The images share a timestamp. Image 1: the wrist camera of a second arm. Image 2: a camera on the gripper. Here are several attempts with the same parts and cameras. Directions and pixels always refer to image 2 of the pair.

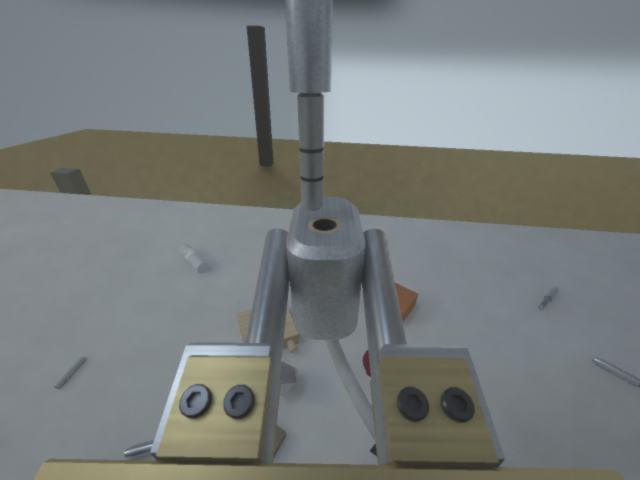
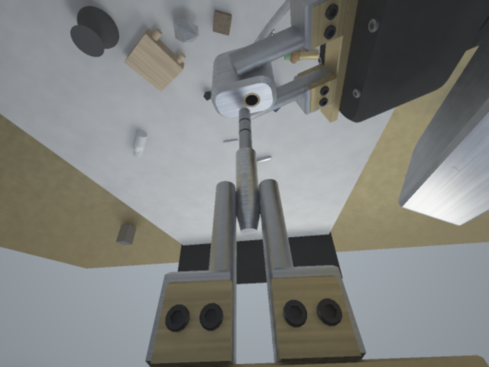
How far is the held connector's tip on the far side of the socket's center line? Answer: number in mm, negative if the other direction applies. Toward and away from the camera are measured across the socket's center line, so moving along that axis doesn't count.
+4
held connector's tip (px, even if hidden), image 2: (244, 111)

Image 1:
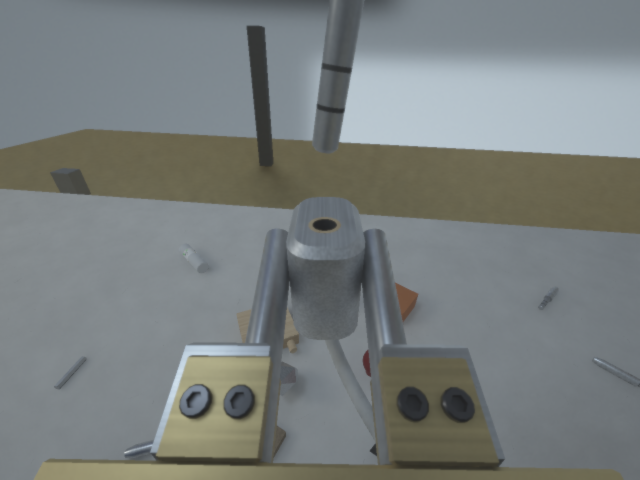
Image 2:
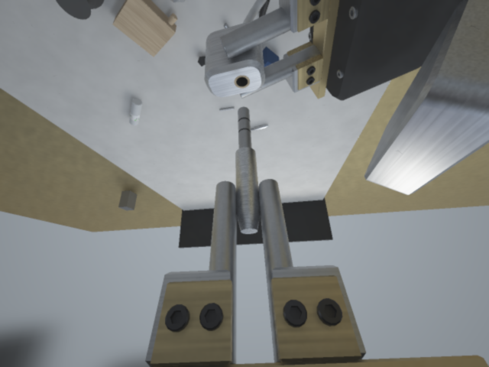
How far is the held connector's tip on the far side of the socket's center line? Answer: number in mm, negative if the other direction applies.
0
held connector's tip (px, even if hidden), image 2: (243, 110)

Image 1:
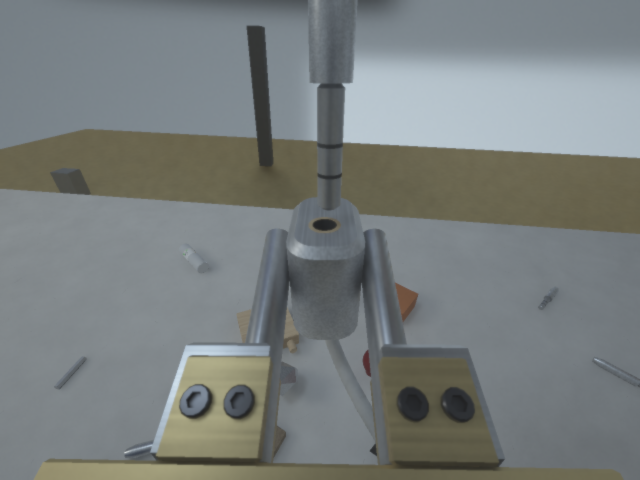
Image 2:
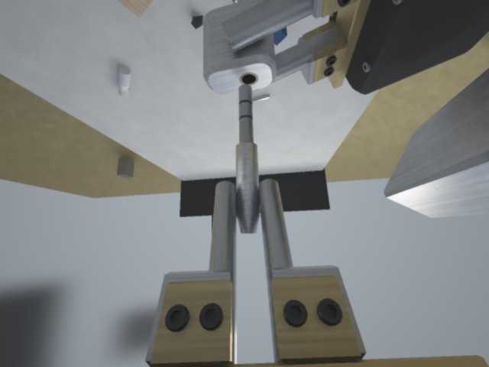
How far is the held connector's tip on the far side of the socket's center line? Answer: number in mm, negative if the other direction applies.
-1
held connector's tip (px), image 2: (245, 87)

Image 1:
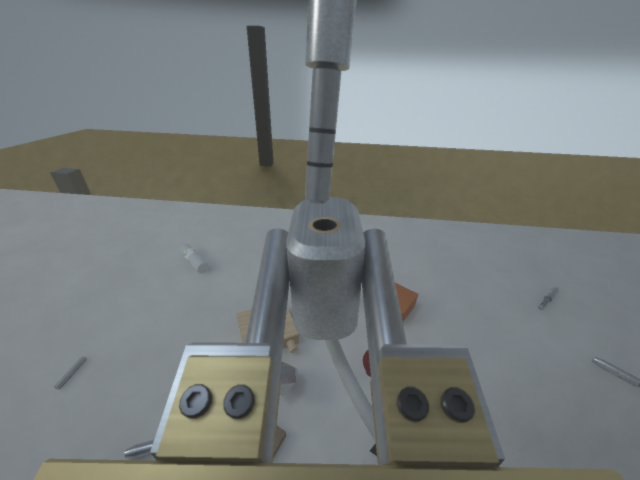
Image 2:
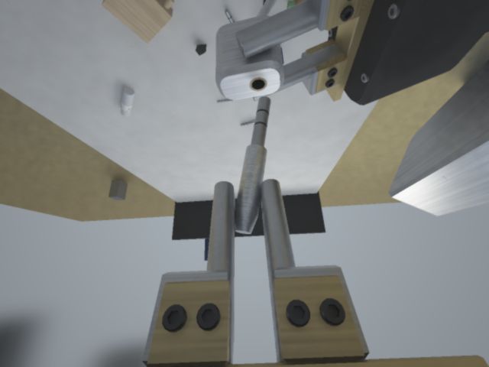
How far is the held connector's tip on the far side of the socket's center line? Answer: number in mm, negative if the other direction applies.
+2
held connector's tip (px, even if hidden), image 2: (264, 99)
